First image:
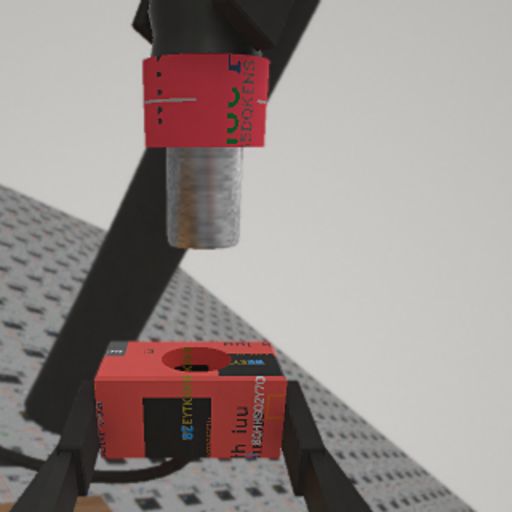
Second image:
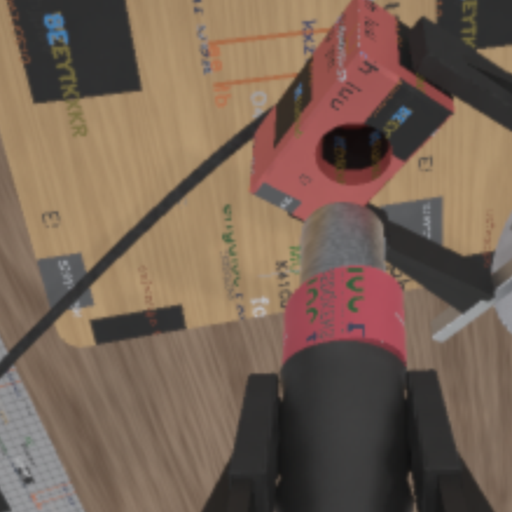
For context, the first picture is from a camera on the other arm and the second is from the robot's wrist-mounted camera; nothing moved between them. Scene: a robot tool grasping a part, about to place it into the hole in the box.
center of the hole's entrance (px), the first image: (196, 358)
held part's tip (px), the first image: (203, 243)
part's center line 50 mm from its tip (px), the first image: (206, 23)
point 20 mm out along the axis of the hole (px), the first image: (196, 291)
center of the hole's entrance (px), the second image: (353, 155)
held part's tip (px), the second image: (342, 231)
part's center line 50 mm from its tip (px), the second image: (343, 409)
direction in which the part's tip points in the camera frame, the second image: [0.01, -0.85, 0.53]
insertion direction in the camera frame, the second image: [0.01, -0.85, 0.53]
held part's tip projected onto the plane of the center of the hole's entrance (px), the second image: (341, 141)
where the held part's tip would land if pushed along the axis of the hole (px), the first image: (202, 352)
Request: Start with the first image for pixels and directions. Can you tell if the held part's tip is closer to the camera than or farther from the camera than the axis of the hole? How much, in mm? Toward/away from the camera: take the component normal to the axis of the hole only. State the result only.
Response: farther, 5 mm
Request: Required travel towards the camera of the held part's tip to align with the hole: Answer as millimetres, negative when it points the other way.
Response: 5
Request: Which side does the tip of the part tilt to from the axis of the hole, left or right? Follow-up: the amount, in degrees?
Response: 0°
